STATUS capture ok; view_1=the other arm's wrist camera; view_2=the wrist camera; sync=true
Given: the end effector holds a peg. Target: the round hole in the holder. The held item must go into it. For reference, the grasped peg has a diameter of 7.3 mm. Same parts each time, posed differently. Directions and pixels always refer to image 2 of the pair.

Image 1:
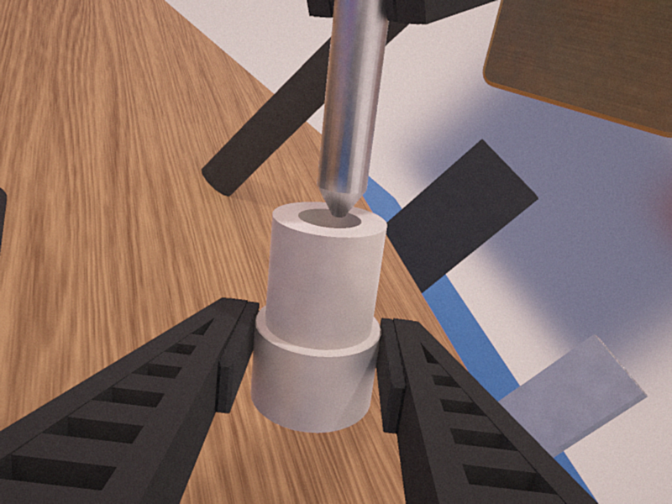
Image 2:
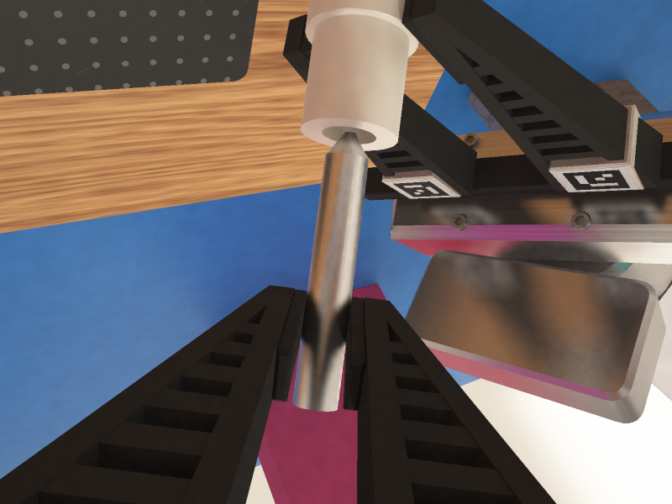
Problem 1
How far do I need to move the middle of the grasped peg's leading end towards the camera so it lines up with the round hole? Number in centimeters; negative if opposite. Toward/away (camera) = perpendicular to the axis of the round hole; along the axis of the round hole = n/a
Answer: -0.17
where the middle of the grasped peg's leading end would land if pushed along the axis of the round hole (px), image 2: (350, 132)
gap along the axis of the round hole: 0.02 cm

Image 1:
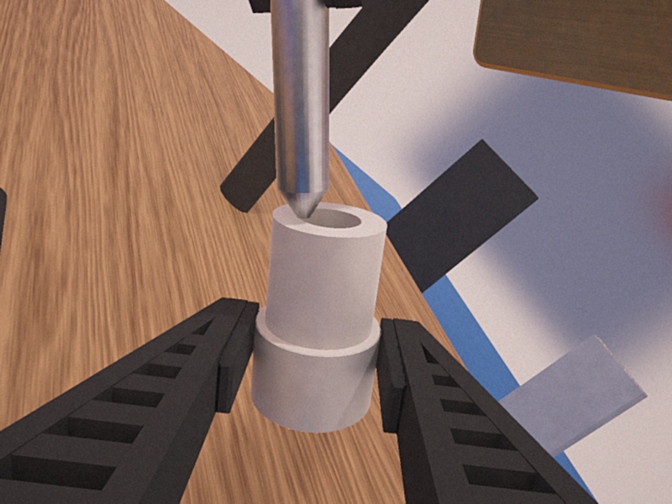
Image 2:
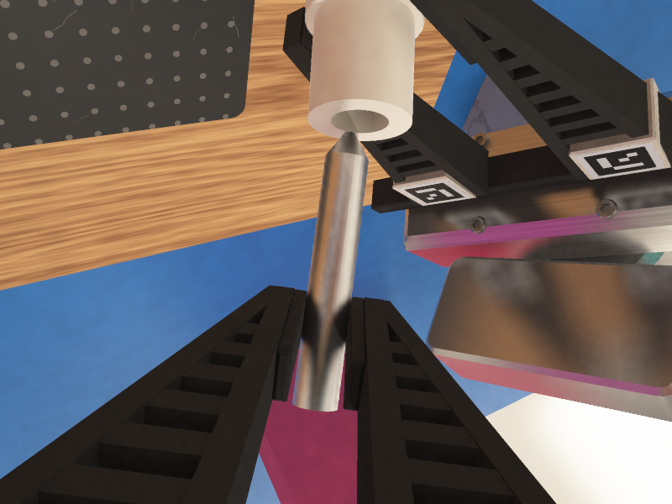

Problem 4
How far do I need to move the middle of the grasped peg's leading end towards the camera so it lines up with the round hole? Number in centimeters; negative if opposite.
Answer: 0.41
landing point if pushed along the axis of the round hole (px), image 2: (350, 131)
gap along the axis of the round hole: 0.04 cm

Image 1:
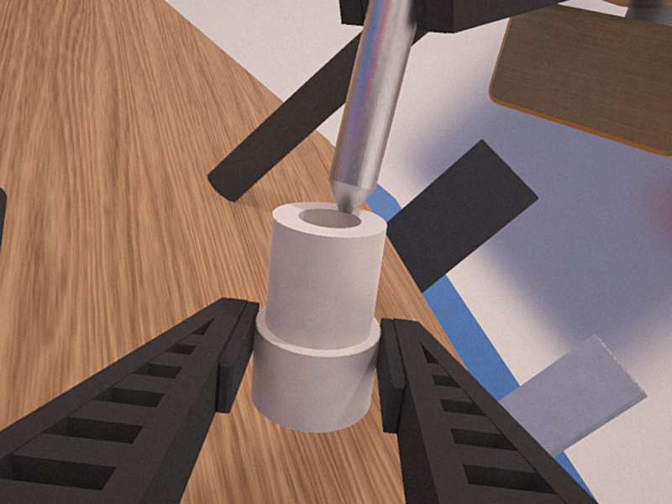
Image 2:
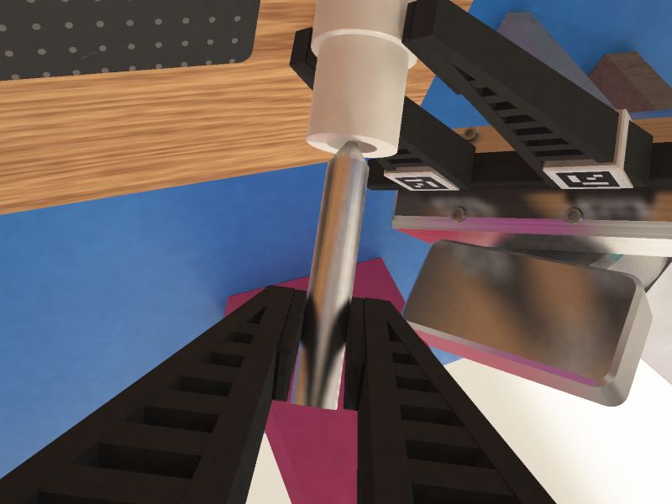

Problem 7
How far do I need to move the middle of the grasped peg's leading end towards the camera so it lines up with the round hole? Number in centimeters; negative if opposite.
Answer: -0.34
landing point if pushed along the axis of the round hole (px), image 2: (351, 141)
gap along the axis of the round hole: 0.03 cm

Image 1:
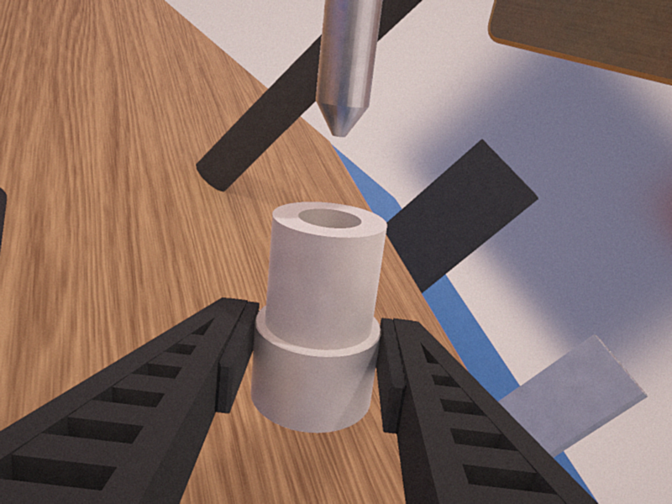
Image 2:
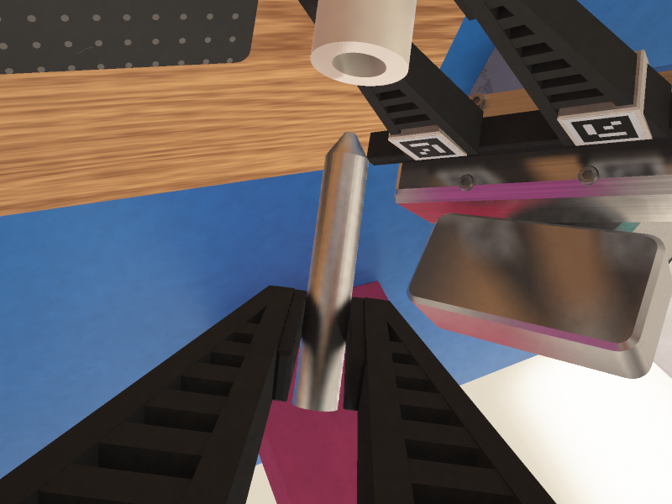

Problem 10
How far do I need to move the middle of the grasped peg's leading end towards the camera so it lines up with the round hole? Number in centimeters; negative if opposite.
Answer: 0.00
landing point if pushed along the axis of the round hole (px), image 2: (359, 65)
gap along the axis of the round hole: 1.19 cm

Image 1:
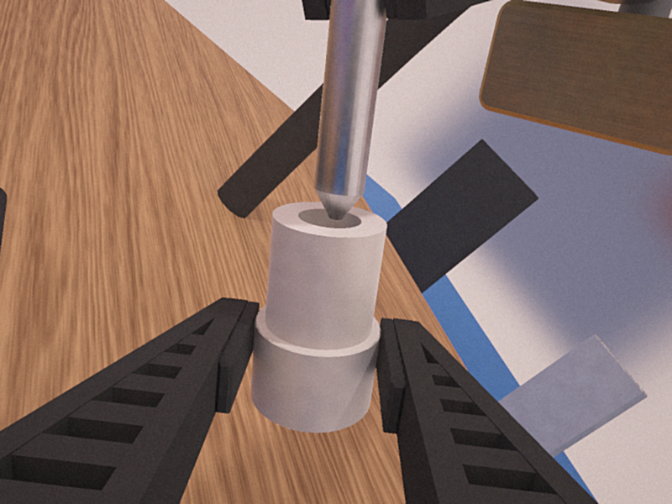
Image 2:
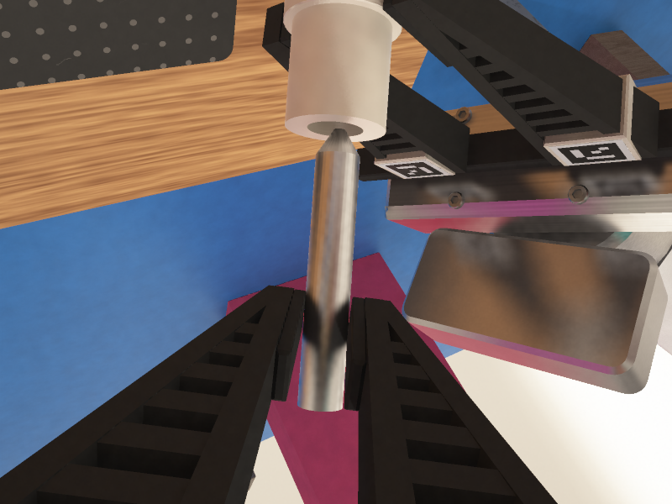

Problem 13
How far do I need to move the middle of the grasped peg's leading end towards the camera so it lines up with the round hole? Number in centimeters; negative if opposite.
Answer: -0.04
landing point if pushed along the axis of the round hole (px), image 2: (339, 129)
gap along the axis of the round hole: 0.02 cm

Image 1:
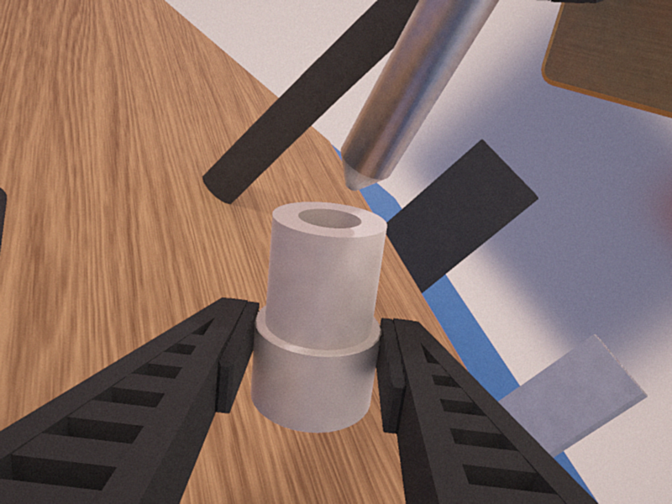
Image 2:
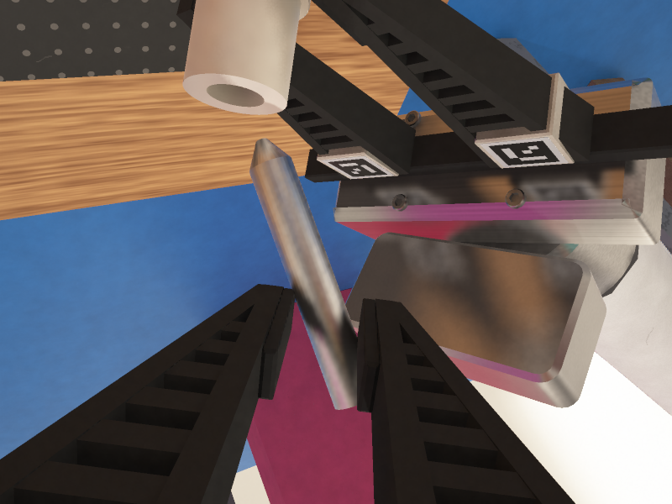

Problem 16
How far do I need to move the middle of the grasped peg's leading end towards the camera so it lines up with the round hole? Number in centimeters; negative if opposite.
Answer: 0.11
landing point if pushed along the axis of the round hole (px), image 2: (266, 104)
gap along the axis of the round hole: 0.62 cm
